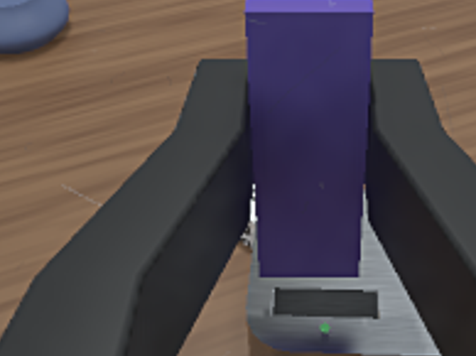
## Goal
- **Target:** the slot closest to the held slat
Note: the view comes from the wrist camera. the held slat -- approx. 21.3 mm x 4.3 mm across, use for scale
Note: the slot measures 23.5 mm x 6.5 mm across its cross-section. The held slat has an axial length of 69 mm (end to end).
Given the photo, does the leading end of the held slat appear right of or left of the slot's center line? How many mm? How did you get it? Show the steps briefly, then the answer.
Leading end at (309, 269), slot at (325, 302)
Gap along the axis ≈ 12.7 mm
Pushed straight in, it lands at (309, 306)
Its miss has a component of 16.3 px left
Scale that way ≈ 4.45 px/mm
Offset = 16.3 / 4.45 = 3.7 mm
Answer: Left, 3.7 mm

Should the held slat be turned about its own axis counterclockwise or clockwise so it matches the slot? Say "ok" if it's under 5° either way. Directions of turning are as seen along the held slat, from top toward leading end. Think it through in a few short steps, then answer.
Across its leading end, its midline runs from (259, 269) to (358, 269)
Matched to the slot, that would run from (259, 268) to (358, 271)
So it's rolled about 2° counterclockwise
Answer: ok

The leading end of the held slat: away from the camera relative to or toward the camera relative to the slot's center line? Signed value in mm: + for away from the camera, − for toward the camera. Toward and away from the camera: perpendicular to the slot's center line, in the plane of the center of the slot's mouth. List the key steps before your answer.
Leading end at (309, 269), slot at (325, 302)
Gap along the axis ≈ 12.7 mm
Pushed straight in, it lands at (309, 306)
Its miss has a component of 3.8 px toward the camera
Scale that way ≈ 3.88 px/mm
Offset = 3.8 / 3.88 = 1.0 mm
Answer: -1.0
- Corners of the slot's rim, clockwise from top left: (274, 289), (377, 292), (378, 317), (272, 314)
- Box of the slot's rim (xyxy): [272, 289, 378, 317]
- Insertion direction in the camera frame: [0.00, 0.83, 0.55]
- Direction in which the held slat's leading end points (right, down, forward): [0.00, 0.83, 0.55]
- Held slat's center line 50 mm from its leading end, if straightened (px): (309, 90)
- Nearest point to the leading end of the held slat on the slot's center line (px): (326, 266)
